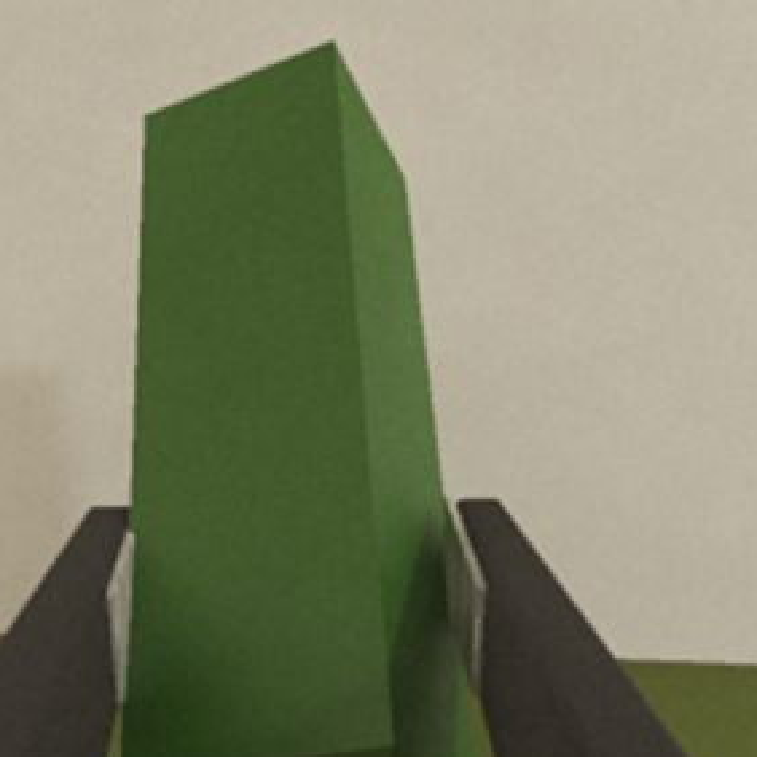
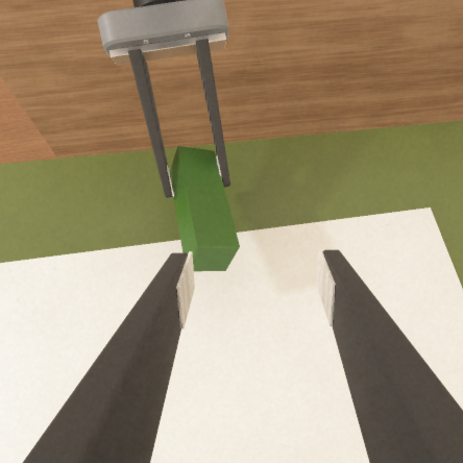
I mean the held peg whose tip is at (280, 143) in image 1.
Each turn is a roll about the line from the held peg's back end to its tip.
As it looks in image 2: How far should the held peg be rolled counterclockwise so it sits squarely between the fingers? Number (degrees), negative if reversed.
+24
